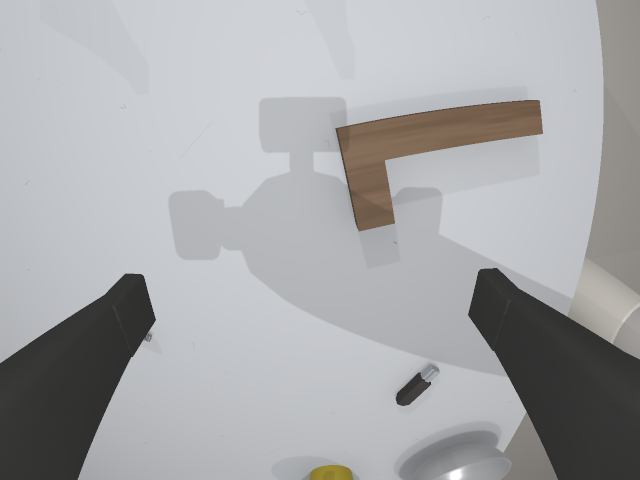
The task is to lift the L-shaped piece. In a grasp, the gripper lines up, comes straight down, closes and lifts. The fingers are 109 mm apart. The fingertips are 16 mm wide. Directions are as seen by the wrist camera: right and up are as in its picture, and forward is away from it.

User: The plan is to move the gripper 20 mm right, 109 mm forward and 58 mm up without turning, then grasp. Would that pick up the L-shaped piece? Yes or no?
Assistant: Yes

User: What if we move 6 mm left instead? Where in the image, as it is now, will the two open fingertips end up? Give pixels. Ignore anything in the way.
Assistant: (136, 297) and (457, 294)

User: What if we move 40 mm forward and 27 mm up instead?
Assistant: (193, 223) and (433, 220)

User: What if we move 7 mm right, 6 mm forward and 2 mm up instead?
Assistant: (175, 291) and (481, 285)

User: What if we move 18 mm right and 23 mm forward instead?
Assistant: (218, 290) and (484, 282)
